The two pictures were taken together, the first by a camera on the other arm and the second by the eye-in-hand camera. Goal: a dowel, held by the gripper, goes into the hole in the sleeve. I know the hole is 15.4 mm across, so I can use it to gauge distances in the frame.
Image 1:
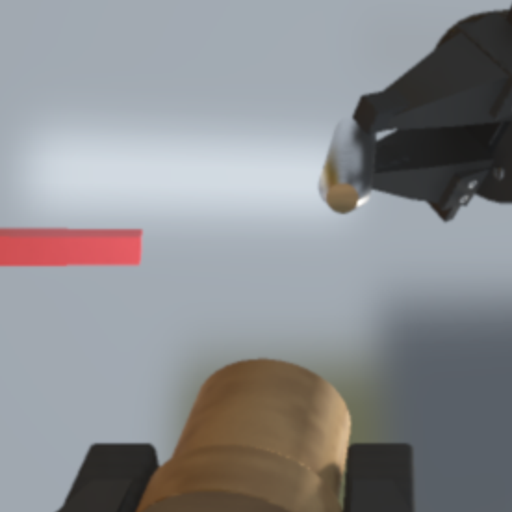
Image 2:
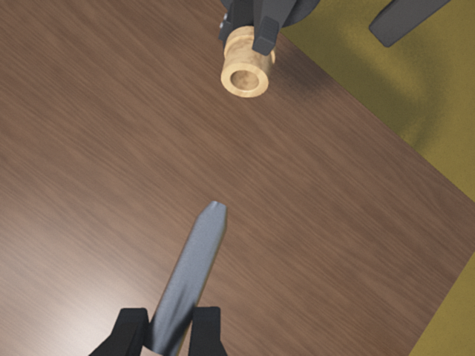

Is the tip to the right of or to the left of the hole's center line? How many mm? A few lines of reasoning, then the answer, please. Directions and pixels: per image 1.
Tip at (342, 198), hole at (272, 418)
Gap along the axis ≈ 69.9 mm
Pushed straight in, it lands at (283, 422)
Its miss has a component of 11.1 px to the right
Scale that way ≈ 6.21 px/mm
Offset = 11.1 / 6.21 = 1.8 mm
=> right, 1.8 mm

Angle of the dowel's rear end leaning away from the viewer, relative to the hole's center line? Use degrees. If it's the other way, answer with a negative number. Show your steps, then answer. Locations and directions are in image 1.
Tip at (342, 198)
50 mm back along its center line: (354, 141)
If it were straight, that would be at (364, 115)
The difference has a component of 26.4 px away from the viewer
At about 2.86 px/mm, that's 26.4 / 2.86 = 9.2 mm
Its rear end leans asin(9.2 / 50) = 11° that way, so its tip points toward the viewer
=> 11

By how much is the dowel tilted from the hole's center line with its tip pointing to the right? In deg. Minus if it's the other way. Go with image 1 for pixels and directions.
1

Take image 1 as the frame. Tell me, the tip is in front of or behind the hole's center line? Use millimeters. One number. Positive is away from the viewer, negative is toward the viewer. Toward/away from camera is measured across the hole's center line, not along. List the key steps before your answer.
Image 1: tip at (342, 198), hole at (272, 418)
Image 2: tip at (219, 205), hole at (244, 81)
Let g be the gap along the axis, d the offset away from image 1's camera, and s the offset to the right in image 1
s ≈ 1.8 mm
In image 1 it looks 52.7 mm out along the axis: 0.76 g - 0.65 d + 0.01 s = 52.7
In image 2 it looks -0.3 mm across the axis (right is positive): -1.0 d + 0.02 s = -0.3
Solving: g = 69.6 mm, d = 0.3 mm
=> 0.3
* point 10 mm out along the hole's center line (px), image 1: (285, 372)
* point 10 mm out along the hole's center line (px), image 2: (241, 96)
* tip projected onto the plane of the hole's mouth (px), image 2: (244, 79)
